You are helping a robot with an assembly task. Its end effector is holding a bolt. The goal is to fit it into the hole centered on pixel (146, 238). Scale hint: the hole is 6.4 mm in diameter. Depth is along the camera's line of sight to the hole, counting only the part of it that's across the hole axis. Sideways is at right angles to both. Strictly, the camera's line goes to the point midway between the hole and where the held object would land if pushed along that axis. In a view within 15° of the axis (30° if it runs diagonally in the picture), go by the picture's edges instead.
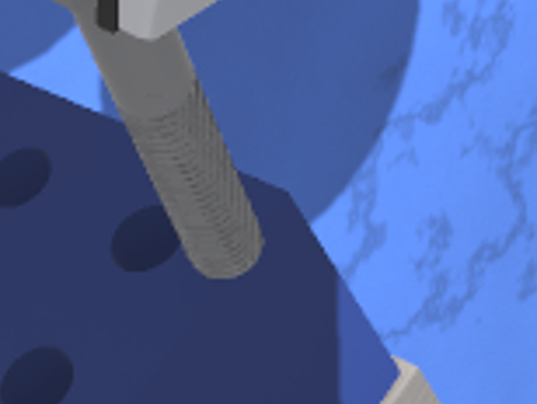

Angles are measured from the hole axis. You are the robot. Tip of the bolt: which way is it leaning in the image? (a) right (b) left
b

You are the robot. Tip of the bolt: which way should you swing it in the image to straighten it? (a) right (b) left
a

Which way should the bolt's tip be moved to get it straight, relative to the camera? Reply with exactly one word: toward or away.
toward

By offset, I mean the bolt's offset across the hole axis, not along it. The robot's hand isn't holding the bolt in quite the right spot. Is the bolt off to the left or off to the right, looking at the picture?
It's off to the right.

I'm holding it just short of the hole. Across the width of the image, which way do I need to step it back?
To the left.

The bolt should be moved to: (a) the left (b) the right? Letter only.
a

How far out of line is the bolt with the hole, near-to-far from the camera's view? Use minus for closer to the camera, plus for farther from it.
-8.7 mm
